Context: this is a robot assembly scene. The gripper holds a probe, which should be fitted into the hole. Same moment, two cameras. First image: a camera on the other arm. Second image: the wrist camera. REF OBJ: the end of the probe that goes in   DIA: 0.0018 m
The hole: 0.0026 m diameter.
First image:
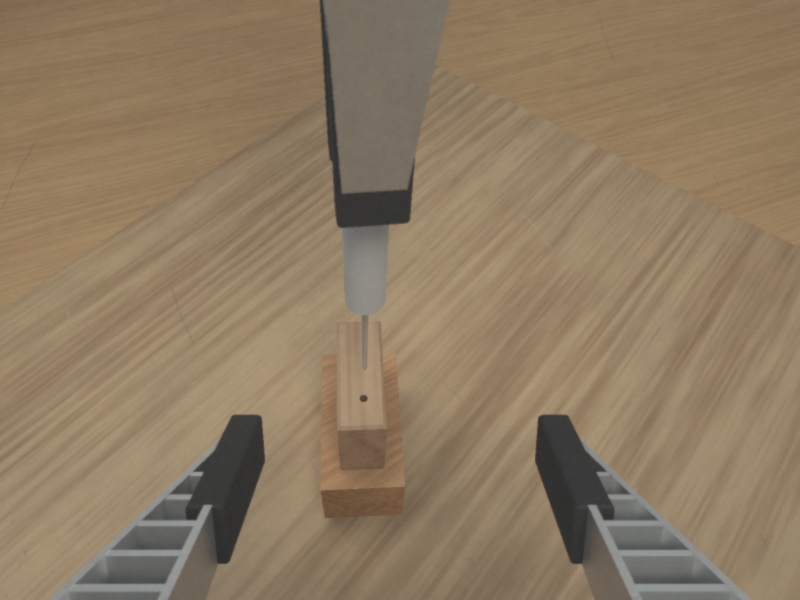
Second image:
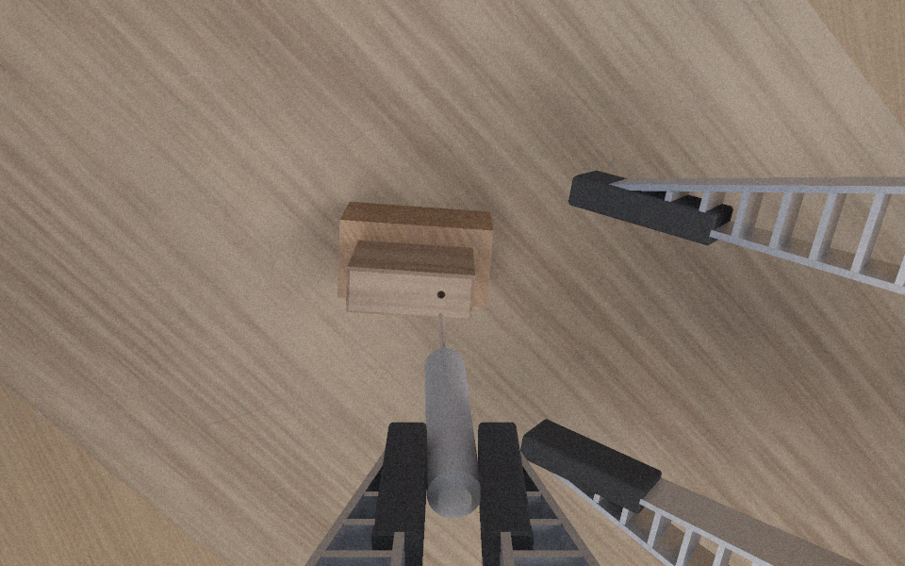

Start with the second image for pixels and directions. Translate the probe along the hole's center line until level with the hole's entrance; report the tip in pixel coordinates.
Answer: (441, 293)
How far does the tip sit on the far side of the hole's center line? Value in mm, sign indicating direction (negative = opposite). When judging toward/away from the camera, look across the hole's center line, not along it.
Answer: 0
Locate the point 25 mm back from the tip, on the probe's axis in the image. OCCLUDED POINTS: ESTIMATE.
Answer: (443, 345)
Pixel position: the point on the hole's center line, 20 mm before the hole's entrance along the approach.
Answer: (440, 317)
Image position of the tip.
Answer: (440, 313)
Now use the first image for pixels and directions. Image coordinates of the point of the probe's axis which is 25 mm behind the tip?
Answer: (364, 326)
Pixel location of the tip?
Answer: (364, 370)
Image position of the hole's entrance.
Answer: (363, 398)
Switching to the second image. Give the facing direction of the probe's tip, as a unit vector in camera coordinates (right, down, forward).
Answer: [-0.04, -0.32, 0.95]
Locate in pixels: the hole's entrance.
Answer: (441, 294)
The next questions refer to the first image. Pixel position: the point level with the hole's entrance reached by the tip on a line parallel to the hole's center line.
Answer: (364, 398)
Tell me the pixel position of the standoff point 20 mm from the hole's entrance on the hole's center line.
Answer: (363, 366)
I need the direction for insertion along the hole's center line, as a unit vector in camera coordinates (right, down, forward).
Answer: [-0.04, 0.60, 0.80]
